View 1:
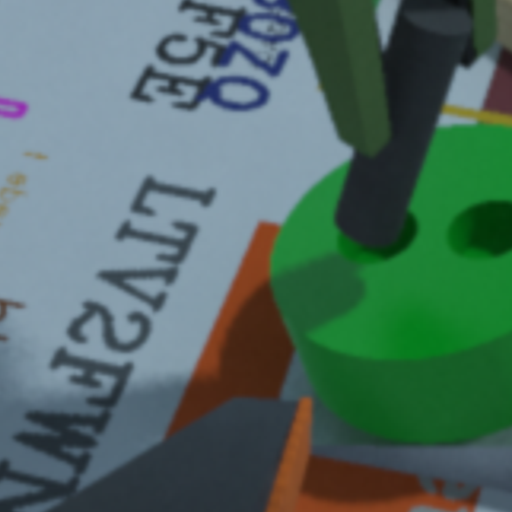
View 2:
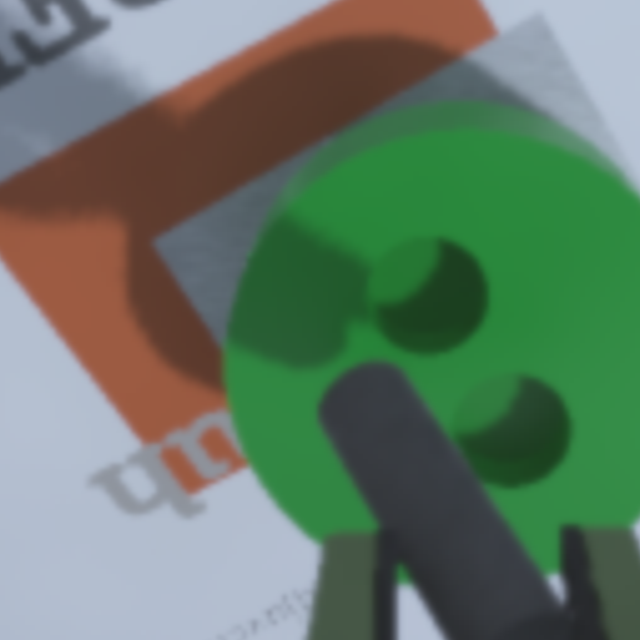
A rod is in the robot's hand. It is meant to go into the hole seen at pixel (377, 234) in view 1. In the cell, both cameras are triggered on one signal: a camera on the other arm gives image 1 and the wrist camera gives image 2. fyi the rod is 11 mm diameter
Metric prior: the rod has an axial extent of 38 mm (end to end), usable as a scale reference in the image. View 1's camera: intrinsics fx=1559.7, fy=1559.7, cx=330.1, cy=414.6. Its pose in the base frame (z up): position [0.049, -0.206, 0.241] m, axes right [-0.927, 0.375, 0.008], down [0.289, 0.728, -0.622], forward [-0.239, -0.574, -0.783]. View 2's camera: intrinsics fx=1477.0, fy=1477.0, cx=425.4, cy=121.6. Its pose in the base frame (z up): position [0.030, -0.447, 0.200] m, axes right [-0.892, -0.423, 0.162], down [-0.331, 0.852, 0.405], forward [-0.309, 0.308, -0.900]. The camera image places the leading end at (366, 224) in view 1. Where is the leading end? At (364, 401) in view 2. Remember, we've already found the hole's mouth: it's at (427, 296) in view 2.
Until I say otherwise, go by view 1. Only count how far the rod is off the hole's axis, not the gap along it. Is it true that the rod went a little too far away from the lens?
No
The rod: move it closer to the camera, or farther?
Farther
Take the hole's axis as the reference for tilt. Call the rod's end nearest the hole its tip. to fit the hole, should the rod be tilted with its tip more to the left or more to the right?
right
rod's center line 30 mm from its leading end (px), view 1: (419, 63)
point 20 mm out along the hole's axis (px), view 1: (346, 143)
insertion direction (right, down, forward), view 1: [0.27, 0.65, 0.71]
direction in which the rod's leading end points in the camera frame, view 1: [-0.24, 0.70, 0.67]
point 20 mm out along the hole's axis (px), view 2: (431, 352)
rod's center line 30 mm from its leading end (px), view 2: (485, 593)
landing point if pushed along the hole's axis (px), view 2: (366, 365)
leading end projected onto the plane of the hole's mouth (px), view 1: (384, 277)
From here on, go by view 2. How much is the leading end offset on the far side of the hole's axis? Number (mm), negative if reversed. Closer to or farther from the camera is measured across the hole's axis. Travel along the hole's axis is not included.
8.5
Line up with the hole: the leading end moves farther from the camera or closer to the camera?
closer
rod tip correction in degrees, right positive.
23
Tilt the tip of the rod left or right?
Right
